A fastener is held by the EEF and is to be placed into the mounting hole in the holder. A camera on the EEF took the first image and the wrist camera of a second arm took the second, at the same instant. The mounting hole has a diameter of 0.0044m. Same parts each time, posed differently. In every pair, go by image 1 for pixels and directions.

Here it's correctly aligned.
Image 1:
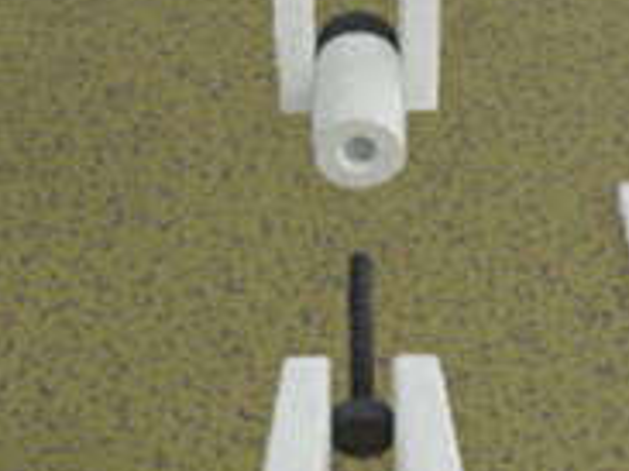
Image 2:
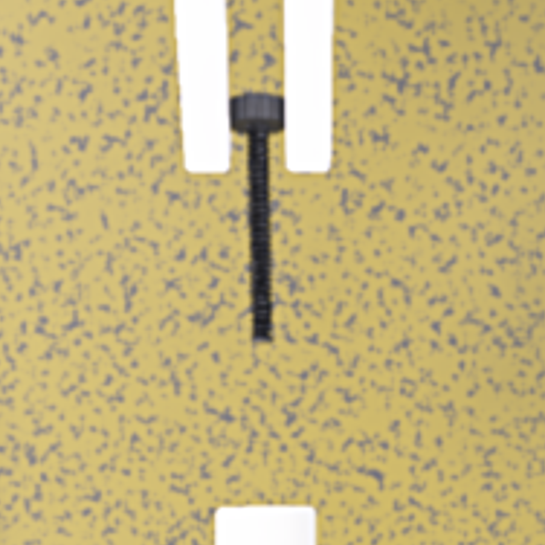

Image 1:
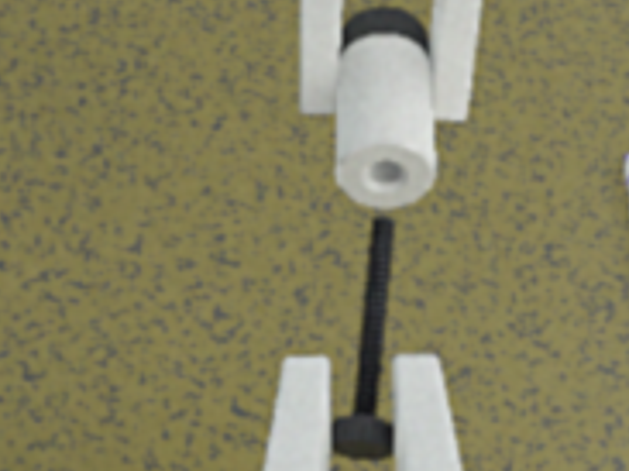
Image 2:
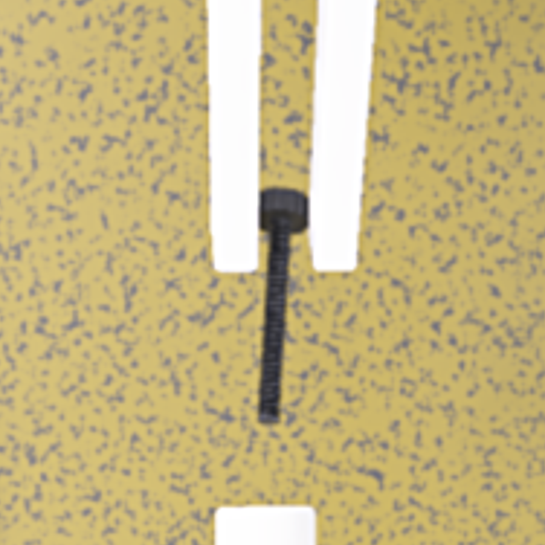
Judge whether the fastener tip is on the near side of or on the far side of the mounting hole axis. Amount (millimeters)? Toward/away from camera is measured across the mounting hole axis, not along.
Near side, 3.8 mm

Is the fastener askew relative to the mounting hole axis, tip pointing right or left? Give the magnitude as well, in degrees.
Right, 6°

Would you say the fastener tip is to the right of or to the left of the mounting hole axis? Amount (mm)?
Left, 0.2 mm

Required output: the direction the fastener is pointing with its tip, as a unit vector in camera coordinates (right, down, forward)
[0.08, -0.92, 0.37]

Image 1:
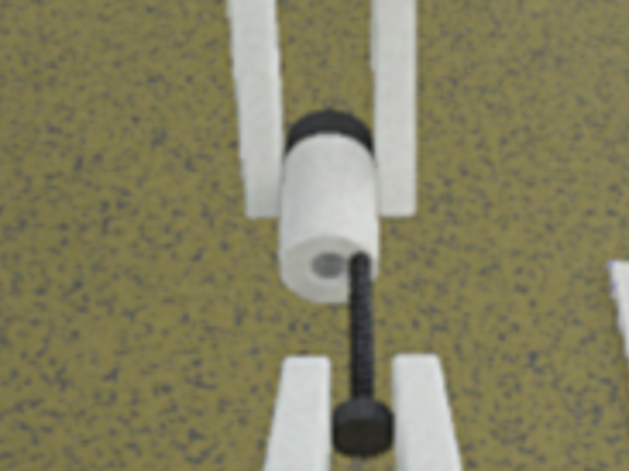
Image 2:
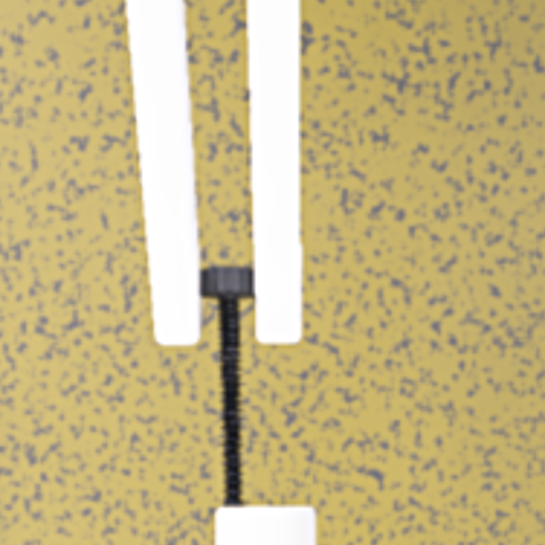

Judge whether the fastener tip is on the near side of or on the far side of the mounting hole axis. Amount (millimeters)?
Near side, 2.1 mm

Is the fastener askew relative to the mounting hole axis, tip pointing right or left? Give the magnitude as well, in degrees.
0°

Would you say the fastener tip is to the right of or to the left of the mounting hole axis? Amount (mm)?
Right, 3.8 mm

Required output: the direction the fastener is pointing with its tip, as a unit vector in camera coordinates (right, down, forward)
[-0.03, -0.73, 0.68]

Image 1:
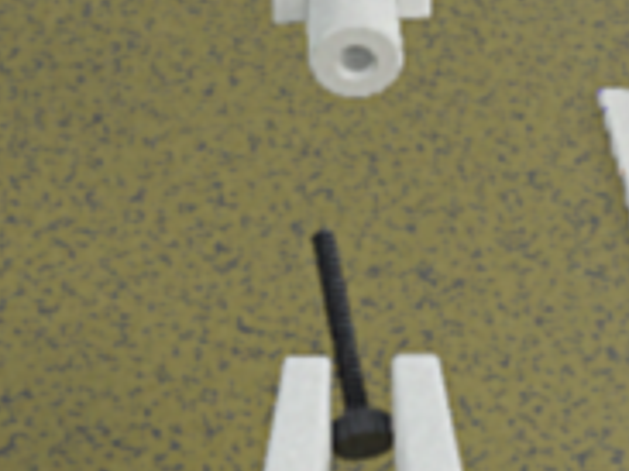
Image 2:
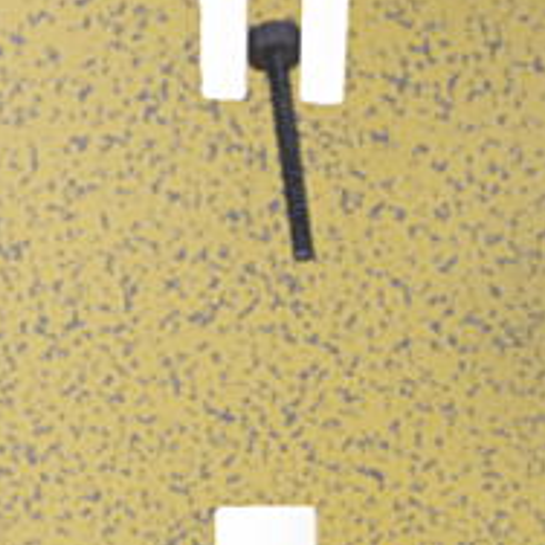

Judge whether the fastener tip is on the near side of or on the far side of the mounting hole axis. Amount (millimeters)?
Far side, 1.0 mm

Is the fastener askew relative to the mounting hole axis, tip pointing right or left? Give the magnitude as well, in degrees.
Left, 7°

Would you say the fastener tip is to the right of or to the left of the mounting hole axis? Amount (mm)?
Left, 5.4 mm

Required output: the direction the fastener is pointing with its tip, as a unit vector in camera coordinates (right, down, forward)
[-0.19, -0.85, 0.49]

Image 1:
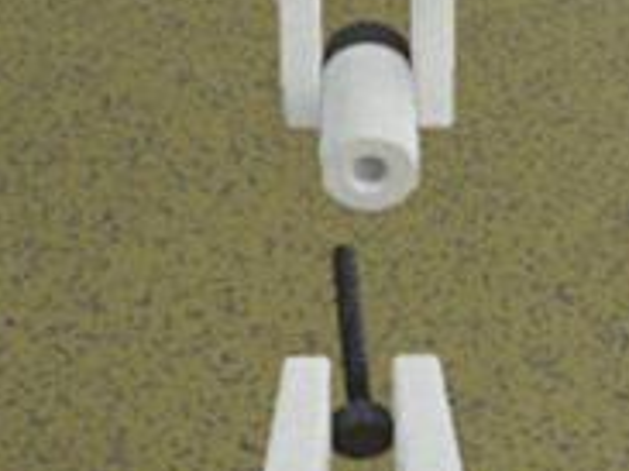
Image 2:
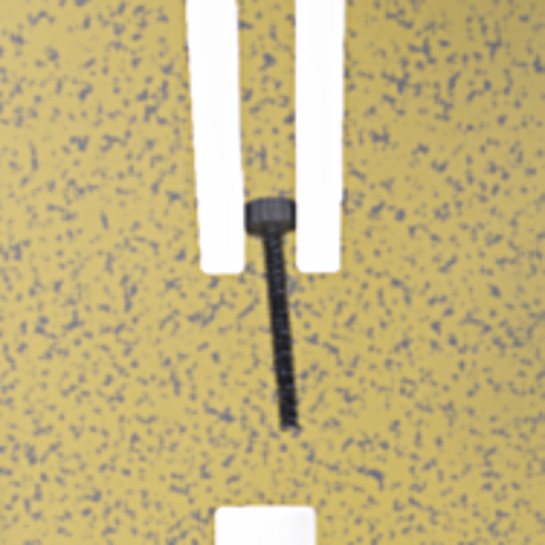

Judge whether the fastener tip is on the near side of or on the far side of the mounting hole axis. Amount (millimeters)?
Far side, 3.7 mm

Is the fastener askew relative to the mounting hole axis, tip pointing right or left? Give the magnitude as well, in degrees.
Left, 4°

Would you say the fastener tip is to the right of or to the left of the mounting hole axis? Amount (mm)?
Left, 3.2 mm

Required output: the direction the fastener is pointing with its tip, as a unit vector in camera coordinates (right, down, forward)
[-0.11, -0.77, 0.62]
